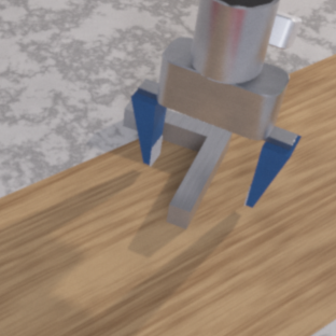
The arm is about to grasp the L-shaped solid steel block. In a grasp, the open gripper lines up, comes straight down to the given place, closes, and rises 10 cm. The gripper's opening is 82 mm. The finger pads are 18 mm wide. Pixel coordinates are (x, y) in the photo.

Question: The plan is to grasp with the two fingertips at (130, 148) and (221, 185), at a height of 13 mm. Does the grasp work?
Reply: Yes.
